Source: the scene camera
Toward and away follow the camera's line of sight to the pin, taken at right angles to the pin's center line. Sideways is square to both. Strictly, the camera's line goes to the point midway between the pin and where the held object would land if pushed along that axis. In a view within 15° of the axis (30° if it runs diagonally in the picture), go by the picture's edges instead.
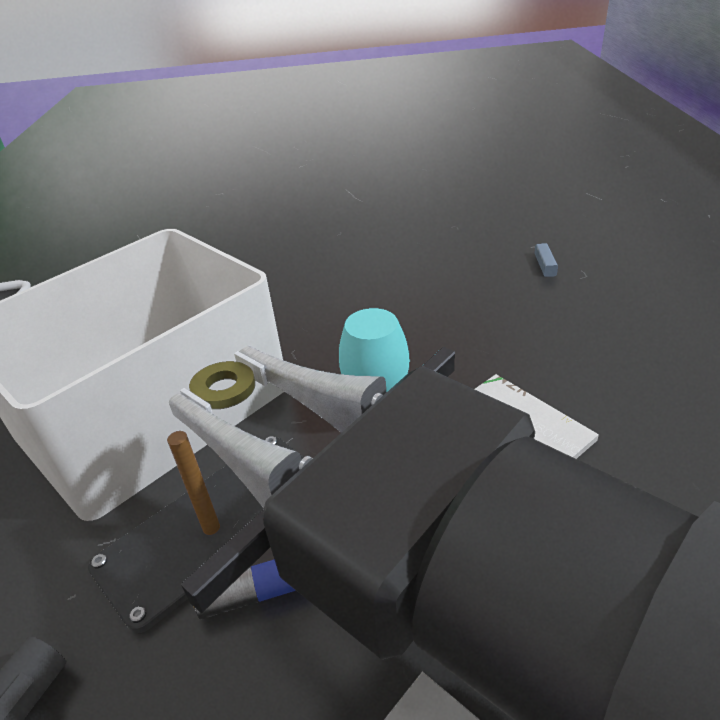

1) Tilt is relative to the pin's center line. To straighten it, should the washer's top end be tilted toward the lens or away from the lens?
Toward the lens, 2 degrees.

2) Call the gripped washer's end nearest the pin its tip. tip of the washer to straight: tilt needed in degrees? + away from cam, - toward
+2°
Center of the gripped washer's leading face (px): [223, 389]
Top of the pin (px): [177, 437]
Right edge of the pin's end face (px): [186, 434]
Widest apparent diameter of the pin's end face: 21 px
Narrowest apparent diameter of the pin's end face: 13 px
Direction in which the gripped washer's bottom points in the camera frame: [0.07, 0.80, 0.59]

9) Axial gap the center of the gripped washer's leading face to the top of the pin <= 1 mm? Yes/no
No
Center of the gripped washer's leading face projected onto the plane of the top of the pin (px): [232, 418]
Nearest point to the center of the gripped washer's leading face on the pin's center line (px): [165, 408]
